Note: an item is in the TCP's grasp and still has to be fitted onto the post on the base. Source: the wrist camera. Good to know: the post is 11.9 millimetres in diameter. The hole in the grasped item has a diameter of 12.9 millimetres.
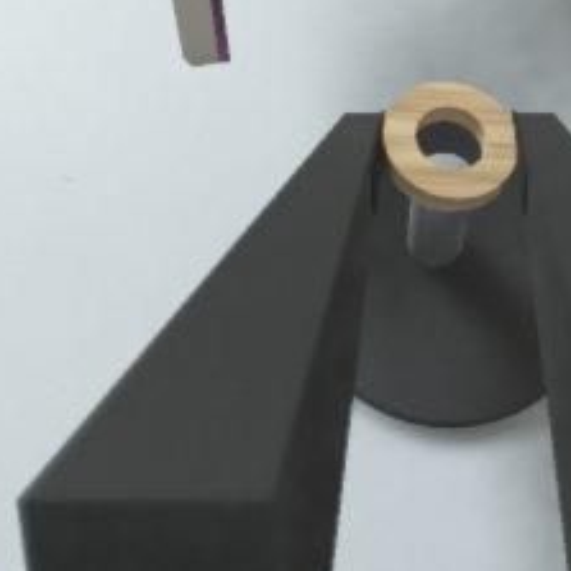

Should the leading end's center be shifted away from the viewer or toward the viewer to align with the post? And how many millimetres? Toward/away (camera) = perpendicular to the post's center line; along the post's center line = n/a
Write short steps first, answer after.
Leading end at (446, 151), post at (444, 182)
Gap along the axis ≈ 11.0 mm
Pushed straight on, it lands at (443, 176)
Its miss has a component of 5.7 px away from the viewer
Scale that way ≈ 4.96 px/mm
Offset = 5.7 / 4.96 = 1.1 mm
Final answer: 1.1 mm toward
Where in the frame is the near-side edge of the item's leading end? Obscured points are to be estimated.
(438, 210)
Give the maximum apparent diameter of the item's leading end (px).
133
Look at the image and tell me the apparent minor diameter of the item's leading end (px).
112
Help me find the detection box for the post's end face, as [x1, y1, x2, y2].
[413, 153, 475, 211]
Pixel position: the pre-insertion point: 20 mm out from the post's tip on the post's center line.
(451, 135)
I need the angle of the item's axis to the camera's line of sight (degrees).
33
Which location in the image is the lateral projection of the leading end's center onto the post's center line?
(448, 157)
